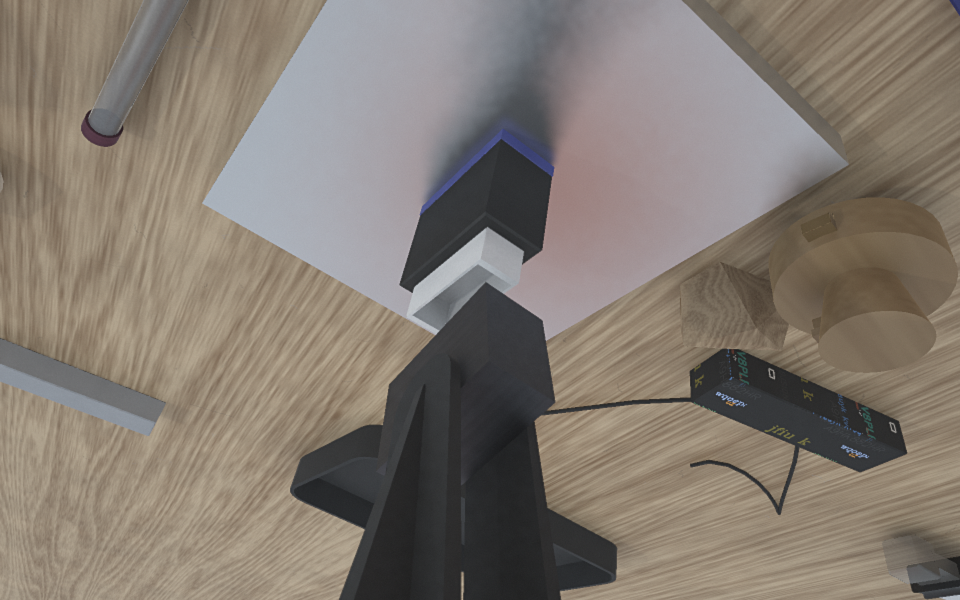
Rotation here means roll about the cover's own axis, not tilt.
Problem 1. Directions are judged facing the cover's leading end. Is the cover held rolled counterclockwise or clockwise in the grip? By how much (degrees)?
0°
